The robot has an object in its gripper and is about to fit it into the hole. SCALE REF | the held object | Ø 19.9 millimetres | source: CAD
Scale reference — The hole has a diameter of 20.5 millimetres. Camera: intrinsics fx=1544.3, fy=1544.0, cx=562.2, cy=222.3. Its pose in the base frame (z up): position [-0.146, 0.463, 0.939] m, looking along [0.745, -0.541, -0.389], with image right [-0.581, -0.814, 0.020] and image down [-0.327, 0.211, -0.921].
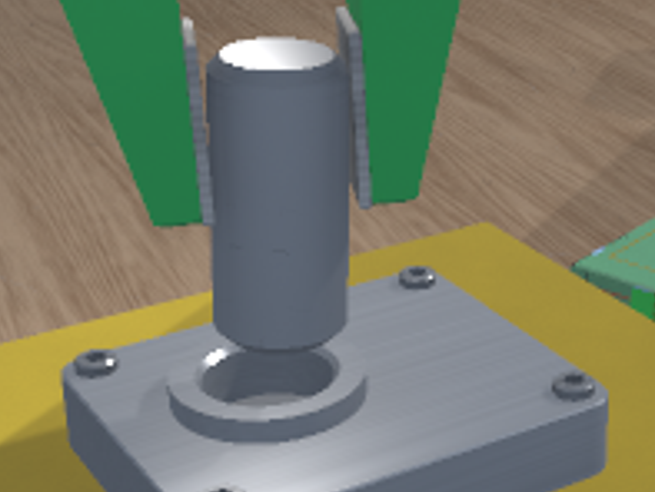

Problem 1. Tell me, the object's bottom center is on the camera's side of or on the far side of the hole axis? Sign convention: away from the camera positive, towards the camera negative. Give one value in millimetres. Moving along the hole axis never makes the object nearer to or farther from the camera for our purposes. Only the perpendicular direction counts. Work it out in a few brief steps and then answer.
Bottom at (281,330), hole at (267,370)
Gap along the axis ≈ 10.3 mm
Pushed straight in, it lands at (284,390)
Its miss has a component of 20.5 px towards the camera
Scale that way ≈ 3.08 px/mm
Offset = 20.5 / 3.08 = 6.7 mm
Answer: -6.7

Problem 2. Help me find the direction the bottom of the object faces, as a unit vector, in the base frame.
[0.02, 0.04, -1.00]

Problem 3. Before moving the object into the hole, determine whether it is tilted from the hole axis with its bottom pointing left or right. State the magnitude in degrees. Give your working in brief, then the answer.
Bottom at (281,330)
30 mm back along its center line: (278,142)
If it were straight, that would be at (270,143)
The difference has a component of 8.3 px right
At about 7.09 px/mm, that's 8.3 / 7.09 = 1.2 mm
Its upper end leans asin(1.2 / 30) = 2° that way, so its bottom points left
Answer: Left, 2°

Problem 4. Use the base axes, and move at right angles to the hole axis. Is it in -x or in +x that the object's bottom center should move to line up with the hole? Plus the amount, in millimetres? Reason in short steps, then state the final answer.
Move right ≈ -2.4 mm, along [-0.41, -0.91, 0.00]
Move away from the camera ≈ 6.7 mm, along [0.91, -0.41, 0.00]
x: -2.4 × -0.41 + 6.7 × 0.91 = 7.1 mm
Answer: +x, 7.1 mm

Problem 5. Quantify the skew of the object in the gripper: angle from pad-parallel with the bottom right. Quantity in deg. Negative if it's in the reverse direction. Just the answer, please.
-4

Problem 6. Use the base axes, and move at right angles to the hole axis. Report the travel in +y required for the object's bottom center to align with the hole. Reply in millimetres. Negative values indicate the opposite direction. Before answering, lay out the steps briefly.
Move right ≈ -2.4 mm, along [-0.41, -0.91, 0.00]
Move away from the camera ≈ 6.7 mm, along [0.91, -0.41, 0.00]
y: -2.4 × -0.91 + 6.7 × -0.41 = -0.6 mm
Answer: -0.6

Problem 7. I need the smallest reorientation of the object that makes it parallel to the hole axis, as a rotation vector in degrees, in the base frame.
[-2, 1, 0]

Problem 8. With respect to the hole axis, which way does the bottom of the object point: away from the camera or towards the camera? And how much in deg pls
0°

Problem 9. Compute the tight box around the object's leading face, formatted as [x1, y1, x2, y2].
[227, 307, 334, 354]

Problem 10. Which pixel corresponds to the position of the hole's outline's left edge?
(201,375)

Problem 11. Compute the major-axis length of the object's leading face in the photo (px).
107 px

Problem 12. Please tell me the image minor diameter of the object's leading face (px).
47 px

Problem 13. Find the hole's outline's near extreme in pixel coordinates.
(269,402)

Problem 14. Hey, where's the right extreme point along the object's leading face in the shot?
(334,328)

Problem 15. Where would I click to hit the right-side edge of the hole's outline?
(333,365)

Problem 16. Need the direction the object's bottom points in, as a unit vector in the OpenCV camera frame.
[-0.06, 0.92, 0.38]

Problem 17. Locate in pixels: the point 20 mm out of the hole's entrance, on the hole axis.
(260,254)

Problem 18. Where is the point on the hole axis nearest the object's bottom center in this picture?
(264,311)
